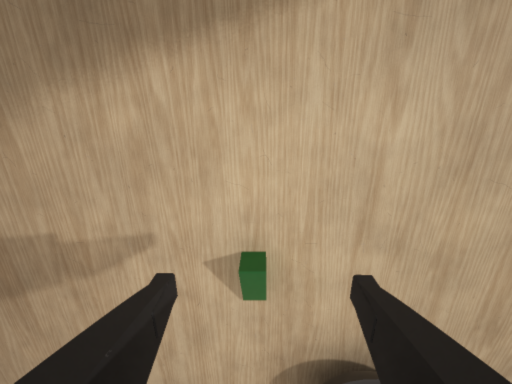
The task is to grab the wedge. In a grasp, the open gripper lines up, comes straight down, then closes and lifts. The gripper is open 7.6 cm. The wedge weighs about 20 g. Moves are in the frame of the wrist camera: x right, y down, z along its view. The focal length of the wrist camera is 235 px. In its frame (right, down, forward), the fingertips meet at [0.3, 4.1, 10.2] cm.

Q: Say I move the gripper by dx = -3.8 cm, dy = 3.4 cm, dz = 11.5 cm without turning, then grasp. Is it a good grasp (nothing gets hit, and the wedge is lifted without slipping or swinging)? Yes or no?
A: No
